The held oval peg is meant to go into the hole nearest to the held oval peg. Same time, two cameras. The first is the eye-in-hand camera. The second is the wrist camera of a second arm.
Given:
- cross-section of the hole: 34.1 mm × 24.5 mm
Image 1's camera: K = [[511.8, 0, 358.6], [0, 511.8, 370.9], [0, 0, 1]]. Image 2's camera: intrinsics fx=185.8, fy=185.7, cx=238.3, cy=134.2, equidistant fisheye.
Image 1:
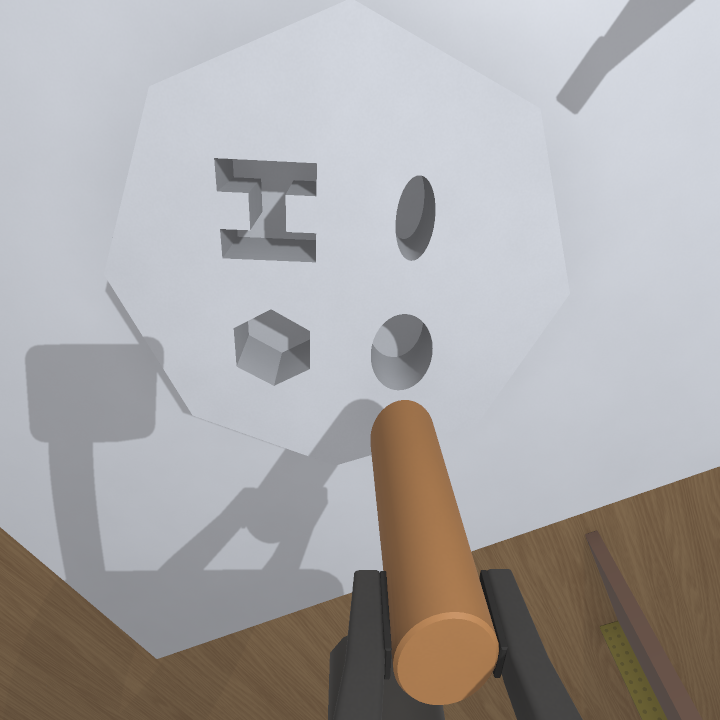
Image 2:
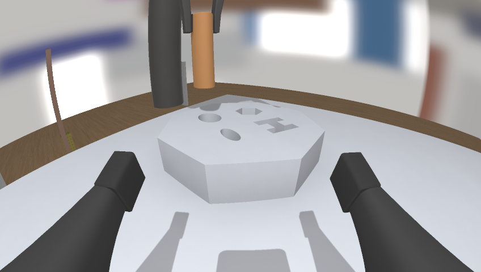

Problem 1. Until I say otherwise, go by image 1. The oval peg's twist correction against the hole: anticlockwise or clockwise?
The twist correction is clockwise.
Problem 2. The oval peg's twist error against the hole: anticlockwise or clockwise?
The twist error is anticlockwise.
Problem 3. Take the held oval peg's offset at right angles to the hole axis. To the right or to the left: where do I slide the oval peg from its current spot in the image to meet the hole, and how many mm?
To the right, 5.2 mm
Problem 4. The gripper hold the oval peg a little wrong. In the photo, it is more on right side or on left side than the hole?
Left side
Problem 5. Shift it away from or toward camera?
Toward
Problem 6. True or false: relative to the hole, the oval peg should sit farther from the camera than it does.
False
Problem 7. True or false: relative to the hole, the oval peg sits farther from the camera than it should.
True
